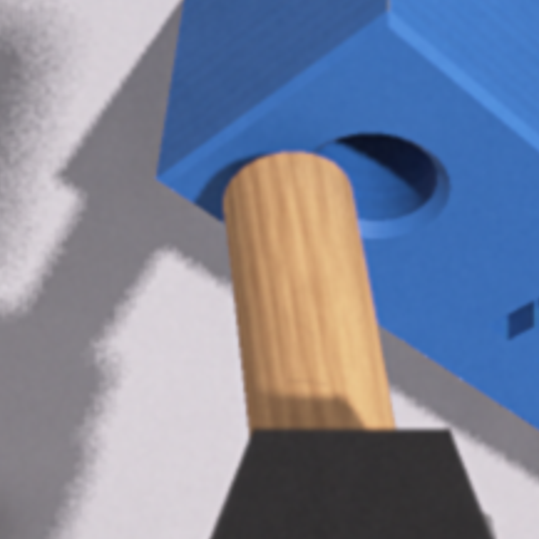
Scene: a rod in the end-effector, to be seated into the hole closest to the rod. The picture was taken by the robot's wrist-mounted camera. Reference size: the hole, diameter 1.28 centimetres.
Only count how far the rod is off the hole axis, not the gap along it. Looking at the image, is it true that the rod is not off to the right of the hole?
Yes
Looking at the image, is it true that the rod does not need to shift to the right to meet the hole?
No
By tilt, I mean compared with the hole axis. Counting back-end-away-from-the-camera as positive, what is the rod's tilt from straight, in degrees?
-5 degrees
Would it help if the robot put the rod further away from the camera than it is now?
Yes
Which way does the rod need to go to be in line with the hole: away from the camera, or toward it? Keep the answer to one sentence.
It needs to go away from the camera.
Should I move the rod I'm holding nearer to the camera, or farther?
I should move it farther.
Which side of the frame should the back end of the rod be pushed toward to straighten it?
Left
